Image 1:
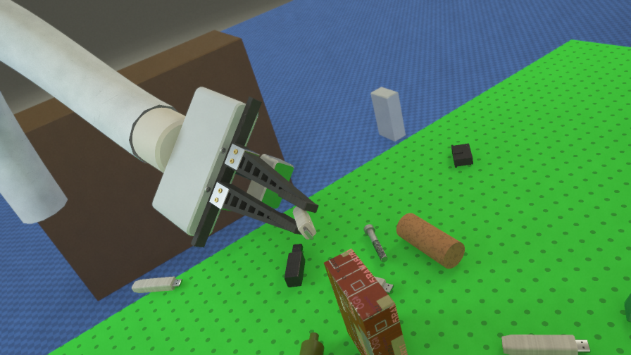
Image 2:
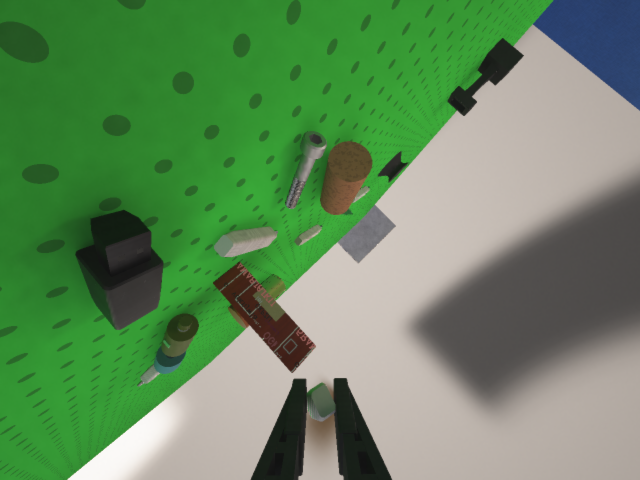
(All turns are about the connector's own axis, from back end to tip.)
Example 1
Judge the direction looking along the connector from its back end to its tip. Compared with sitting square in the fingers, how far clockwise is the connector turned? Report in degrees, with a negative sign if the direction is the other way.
-29

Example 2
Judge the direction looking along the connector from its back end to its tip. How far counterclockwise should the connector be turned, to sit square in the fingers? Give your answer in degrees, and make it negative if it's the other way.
-29
